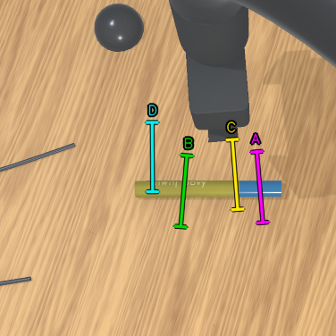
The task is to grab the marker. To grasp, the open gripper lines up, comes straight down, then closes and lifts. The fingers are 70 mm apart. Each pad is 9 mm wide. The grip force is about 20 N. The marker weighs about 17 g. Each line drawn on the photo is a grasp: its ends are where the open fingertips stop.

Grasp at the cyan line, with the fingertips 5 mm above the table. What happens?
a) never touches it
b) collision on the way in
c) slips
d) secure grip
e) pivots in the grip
b
